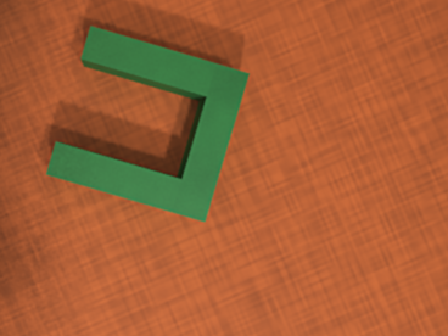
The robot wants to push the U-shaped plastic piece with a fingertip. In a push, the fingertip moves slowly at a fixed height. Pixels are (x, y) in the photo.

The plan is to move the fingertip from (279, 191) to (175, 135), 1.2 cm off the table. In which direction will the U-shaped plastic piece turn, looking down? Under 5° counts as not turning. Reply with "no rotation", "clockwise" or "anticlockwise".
no rotation
